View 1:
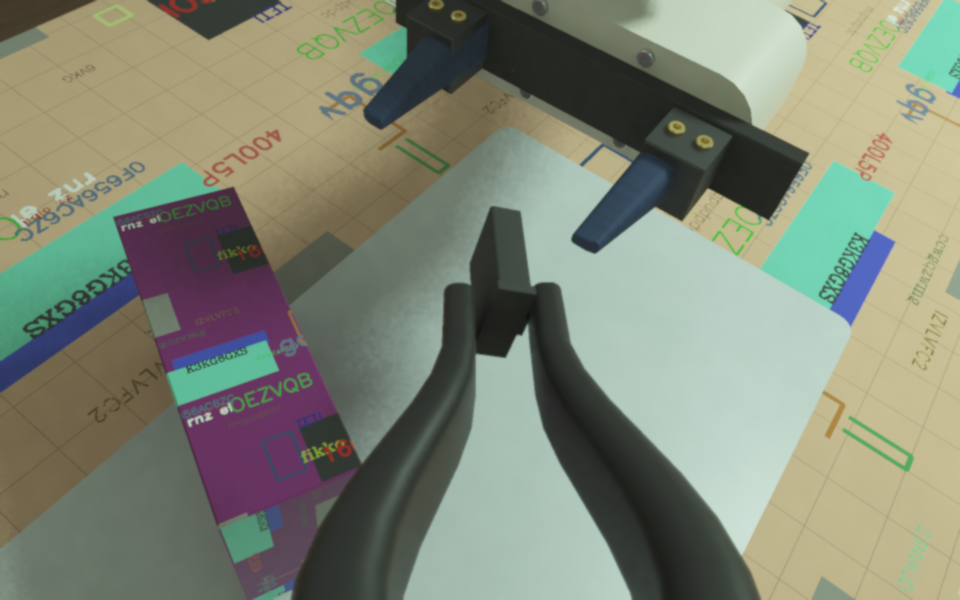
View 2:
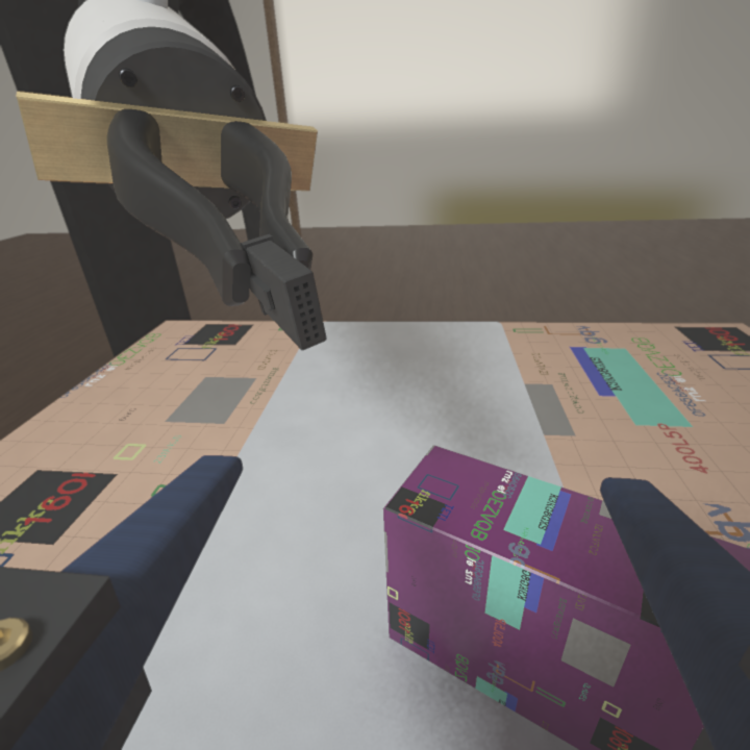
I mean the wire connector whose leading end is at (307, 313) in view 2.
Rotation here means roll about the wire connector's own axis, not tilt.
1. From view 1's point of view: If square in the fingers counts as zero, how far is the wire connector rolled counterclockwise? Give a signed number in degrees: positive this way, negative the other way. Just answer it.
-15.5
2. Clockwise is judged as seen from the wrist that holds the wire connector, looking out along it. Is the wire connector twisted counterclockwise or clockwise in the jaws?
clockwise
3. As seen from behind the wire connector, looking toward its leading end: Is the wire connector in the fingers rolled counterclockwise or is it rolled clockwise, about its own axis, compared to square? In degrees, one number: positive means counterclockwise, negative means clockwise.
-15.5
